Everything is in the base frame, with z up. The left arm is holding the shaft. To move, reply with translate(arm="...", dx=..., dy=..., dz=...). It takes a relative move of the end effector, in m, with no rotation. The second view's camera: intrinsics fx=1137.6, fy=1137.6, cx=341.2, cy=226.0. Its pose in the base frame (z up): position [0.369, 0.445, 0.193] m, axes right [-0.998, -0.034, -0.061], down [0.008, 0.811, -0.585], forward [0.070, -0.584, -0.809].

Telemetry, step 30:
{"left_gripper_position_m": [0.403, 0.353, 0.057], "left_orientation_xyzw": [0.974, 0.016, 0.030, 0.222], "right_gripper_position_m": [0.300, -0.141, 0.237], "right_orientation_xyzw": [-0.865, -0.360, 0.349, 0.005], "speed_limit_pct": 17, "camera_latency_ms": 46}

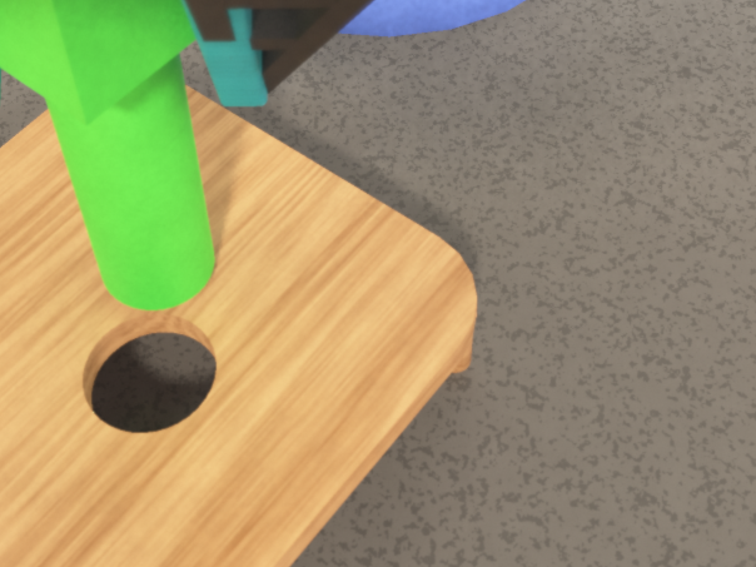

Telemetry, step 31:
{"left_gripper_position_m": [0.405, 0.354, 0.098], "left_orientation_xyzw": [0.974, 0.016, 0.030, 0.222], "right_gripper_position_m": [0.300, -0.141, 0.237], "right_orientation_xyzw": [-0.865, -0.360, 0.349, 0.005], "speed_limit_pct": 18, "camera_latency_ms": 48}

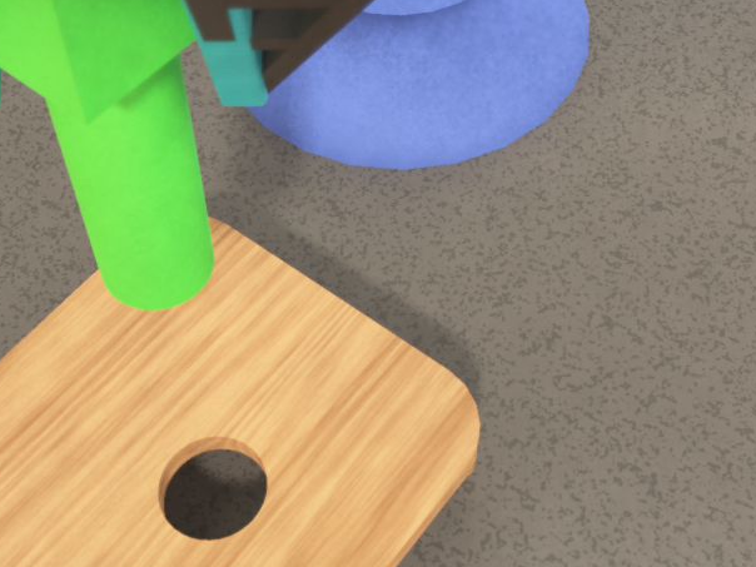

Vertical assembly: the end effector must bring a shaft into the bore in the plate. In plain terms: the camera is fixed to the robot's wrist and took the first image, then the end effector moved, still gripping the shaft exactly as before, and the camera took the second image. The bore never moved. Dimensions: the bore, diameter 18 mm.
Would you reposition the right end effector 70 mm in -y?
translate(arm="right", dx=0.000, dy=-0.070, dz=0.000)
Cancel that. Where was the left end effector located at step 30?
[0.403, 0.353, 0.057]
